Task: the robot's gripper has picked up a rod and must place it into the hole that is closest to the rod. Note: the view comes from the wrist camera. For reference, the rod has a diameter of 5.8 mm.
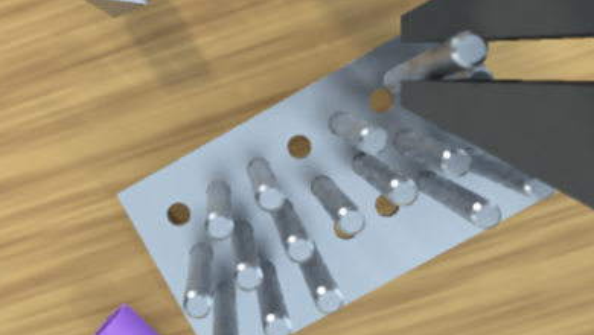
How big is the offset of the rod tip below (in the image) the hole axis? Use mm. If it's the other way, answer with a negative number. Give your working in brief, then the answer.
Tip at (395, 81), hole at (381, 100)
Gap along the axis ≈ 8.3 mm
Pushed straight in, it lands at (388, 80)
Its miss has a component of 20.5 px toward the top of the picture
Scale that way ≈ 4.0 px/mm
Offset = 20.5 / 4.0 = 5.1 mm
Final answer: -5.1
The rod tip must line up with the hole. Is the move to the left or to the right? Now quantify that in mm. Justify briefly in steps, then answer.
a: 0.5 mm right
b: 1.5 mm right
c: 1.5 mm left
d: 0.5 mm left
Tip at (395, 81), hole at (381, 100)
Gap along the axis ≈ 8.3 mm
Pushed straight in, it lands at (388, 80)
Its miss has a component of 6.3 px to the right
Scale that way ≈ 4.08 px/mm
Offset = 6.3 / 4.08 = 1.5 mm
Final answer: c
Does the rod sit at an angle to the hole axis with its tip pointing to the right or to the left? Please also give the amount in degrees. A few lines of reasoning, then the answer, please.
Tip at (395, 81)
50 mm back along its center line: (443, 60)
If it were straight, that would be at (457, 87)
The difference has a component of 13.2 px to the left
At about 5.75 px/mm, that's 13.2 / 5.75 = 2.3 mm
Its back end leans asin(2.3 / 50) = 3° that way, so its tip points to the right
Final answer: 3° right
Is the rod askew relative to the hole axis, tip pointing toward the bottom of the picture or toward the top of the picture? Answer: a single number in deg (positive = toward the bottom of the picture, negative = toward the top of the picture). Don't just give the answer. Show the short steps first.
Tip at (395, 81)
50 mm back along its center line: (443, 60)
If it were straight, that would be at (457, 87)
The difference has a component of 27.3 px toward the top of the picture
At about 5.61 px/mm, that's 27.3 / 5.61 = 4.9 mm
Its back end leans asin(4.9 / 50) = 6° that way, so its tip points toward the bottom of the picture
Final answer: 6
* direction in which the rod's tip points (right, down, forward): [0.12, 0.08, 0.99]
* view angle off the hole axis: 12°
